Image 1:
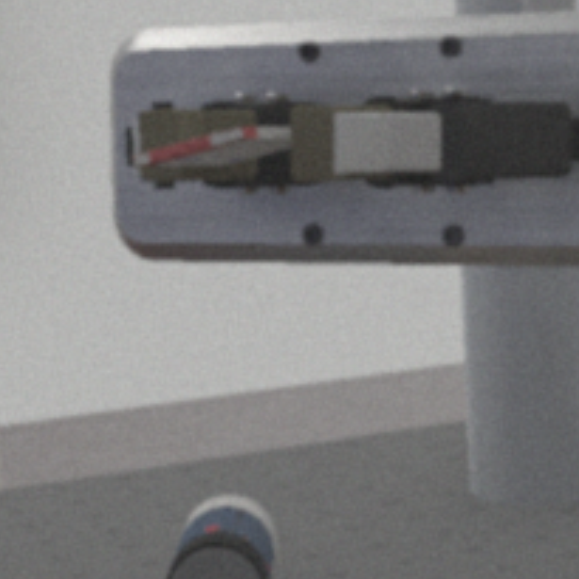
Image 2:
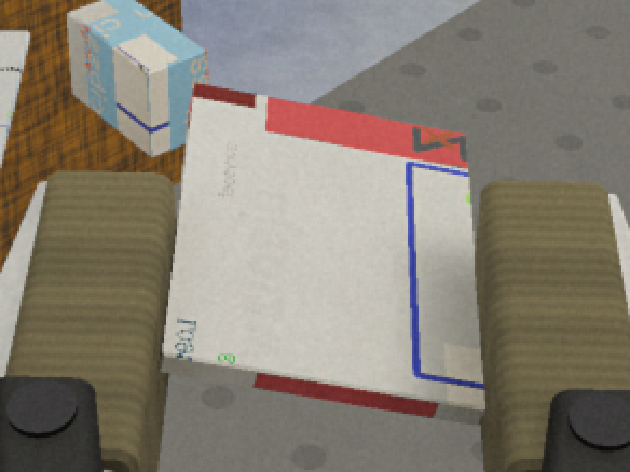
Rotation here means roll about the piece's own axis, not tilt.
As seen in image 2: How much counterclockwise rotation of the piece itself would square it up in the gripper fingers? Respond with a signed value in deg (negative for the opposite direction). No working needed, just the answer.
12
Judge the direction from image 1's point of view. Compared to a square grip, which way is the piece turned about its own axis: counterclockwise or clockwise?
counterclockwise
